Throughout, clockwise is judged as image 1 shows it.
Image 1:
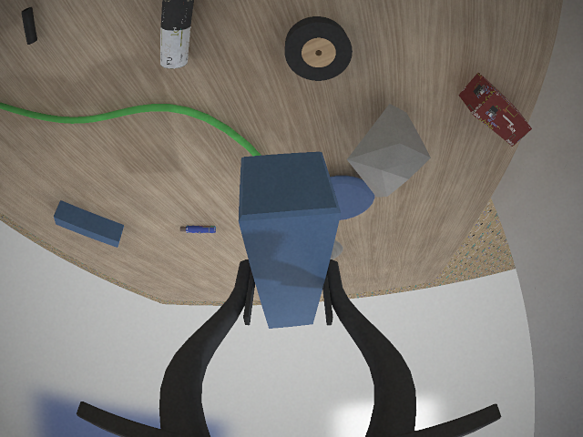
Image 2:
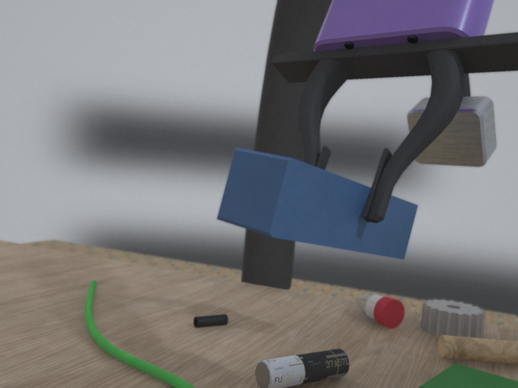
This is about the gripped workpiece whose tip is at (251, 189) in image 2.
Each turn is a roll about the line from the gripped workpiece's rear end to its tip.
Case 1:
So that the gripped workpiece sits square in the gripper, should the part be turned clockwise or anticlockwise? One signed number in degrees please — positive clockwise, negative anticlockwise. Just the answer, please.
6
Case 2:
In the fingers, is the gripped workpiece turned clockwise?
No
